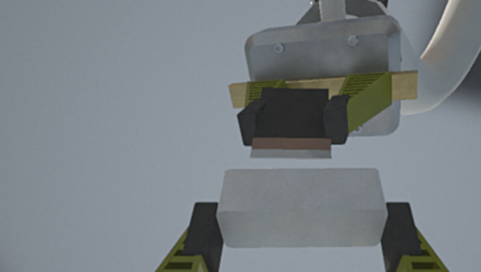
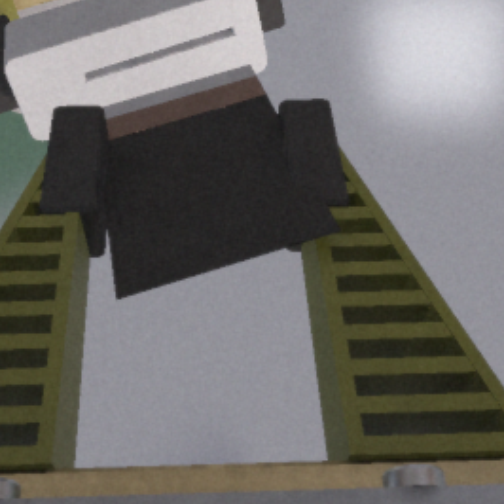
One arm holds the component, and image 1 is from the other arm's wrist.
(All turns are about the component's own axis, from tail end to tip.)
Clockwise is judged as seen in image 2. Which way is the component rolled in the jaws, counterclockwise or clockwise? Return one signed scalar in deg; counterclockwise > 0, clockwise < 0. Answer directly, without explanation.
11
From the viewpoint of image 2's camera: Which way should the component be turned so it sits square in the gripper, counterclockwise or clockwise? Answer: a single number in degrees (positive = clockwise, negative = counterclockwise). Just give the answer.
11
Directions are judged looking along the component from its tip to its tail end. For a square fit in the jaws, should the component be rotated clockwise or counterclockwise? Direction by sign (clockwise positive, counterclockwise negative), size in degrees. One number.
-11
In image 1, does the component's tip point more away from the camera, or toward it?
Toward
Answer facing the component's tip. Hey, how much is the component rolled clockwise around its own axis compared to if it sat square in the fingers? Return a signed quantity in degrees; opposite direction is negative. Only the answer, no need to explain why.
11
